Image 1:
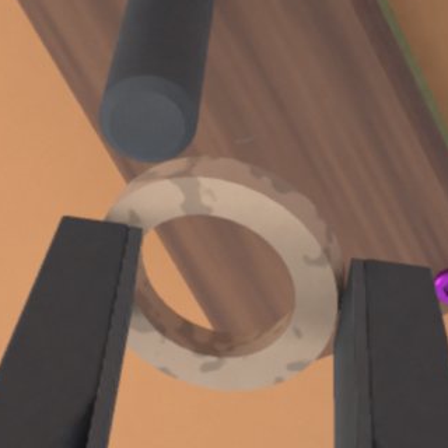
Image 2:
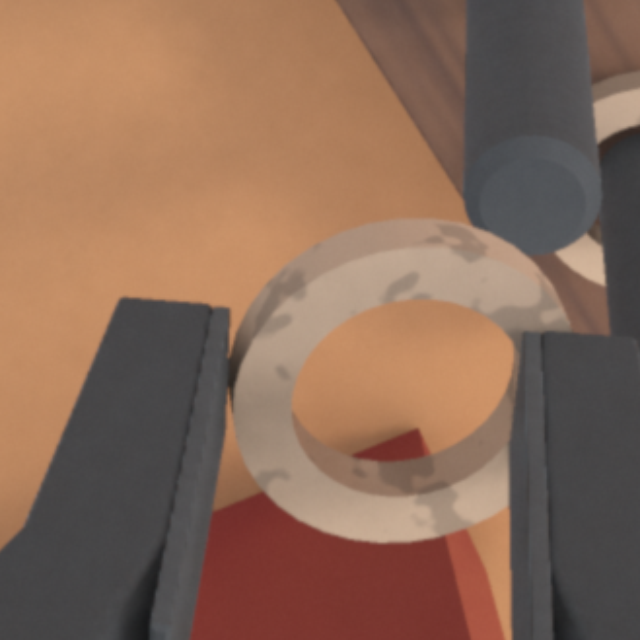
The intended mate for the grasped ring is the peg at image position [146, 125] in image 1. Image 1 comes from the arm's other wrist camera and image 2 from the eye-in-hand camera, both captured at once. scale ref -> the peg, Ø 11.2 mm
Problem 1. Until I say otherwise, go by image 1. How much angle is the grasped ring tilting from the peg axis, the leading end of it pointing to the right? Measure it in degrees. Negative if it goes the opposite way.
+11
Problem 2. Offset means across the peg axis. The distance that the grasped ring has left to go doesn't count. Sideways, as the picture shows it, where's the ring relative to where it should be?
Too far right
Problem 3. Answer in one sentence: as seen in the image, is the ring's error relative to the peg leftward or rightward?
Its error is rightward.
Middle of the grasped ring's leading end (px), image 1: (222, 264)
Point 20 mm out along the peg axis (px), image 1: (127, 221)
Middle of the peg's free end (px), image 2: (532, 204)
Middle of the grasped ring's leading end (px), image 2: (399, 366)
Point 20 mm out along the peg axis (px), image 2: (537, 342)
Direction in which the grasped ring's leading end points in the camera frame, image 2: [-0.13, -0.48, 0.87]
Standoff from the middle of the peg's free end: 24.9 mm
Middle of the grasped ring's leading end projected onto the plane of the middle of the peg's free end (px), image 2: (409, 192)
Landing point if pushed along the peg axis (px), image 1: (234, 139)
